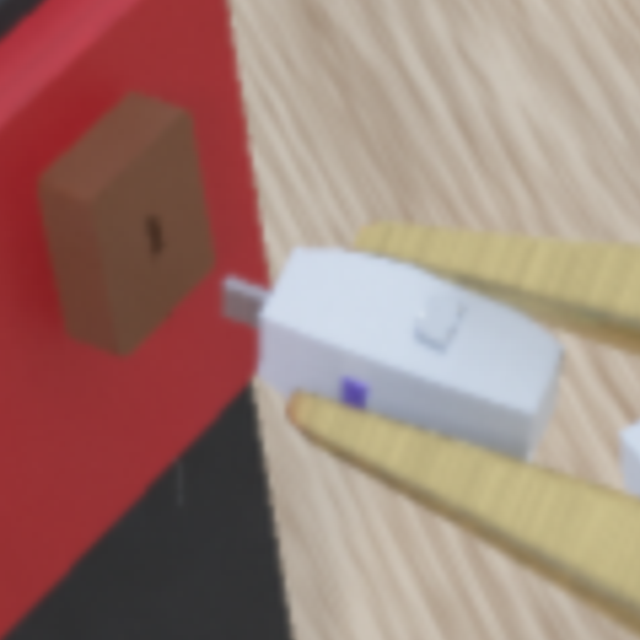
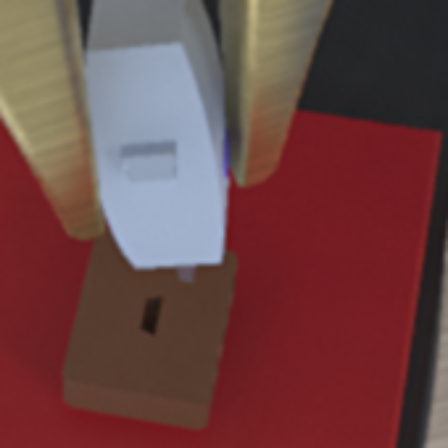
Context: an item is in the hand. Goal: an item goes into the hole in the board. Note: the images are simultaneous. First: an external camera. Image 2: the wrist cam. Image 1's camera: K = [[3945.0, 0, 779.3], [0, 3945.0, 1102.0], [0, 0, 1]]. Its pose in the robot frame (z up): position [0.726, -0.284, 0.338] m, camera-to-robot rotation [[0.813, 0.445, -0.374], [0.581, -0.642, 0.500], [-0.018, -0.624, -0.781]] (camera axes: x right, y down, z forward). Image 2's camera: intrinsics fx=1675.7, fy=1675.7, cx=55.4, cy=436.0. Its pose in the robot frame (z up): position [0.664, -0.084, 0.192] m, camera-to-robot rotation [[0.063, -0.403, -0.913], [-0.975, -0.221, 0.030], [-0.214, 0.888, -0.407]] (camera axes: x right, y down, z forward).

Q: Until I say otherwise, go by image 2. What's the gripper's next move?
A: Swing the item's tail end 10° right and 14° to the near side, pivoting on its tip. Turn it 8° clockwise, as seen from its tail end. Shift the item 0.35 cm left. Then slide it straight in.
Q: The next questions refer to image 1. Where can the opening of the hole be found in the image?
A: (155, 235)
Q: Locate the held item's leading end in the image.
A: (225, 294)
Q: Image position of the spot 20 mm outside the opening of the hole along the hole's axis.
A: (337, 303)
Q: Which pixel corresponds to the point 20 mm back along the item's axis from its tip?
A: (433, 369)
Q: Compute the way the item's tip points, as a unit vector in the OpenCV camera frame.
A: [-0.94, -0.34, 0.03]
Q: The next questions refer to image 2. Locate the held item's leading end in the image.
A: (188, 268)
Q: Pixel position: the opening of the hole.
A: (151, 314)
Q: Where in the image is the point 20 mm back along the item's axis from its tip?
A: (157, 112)
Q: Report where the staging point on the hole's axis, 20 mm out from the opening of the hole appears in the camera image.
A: (153, 210)
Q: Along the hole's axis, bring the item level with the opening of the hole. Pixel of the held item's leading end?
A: (185, 318)
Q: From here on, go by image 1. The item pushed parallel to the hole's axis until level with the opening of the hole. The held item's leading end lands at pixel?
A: (133, 259)
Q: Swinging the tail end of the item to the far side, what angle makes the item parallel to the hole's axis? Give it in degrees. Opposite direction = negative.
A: -17
